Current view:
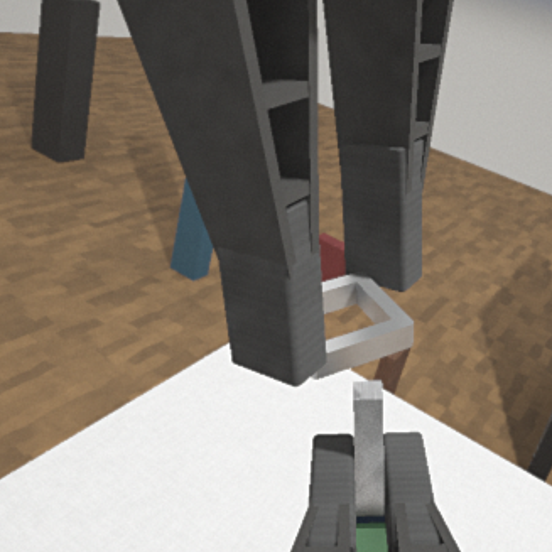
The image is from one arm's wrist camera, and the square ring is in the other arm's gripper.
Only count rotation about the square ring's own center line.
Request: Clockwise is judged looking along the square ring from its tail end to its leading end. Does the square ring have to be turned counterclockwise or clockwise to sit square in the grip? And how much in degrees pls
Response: Counterclockwise, 31 degrees
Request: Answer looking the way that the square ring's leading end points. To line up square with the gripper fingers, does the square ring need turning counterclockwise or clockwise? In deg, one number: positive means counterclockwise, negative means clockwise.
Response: 31
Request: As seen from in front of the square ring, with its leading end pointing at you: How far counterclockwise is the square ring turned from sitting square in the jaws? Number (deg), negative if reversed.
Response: 31
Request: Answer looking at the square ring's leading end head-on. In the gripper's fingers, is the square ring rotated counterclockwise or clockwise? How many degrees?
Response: Counterclockwise, 31 degrees
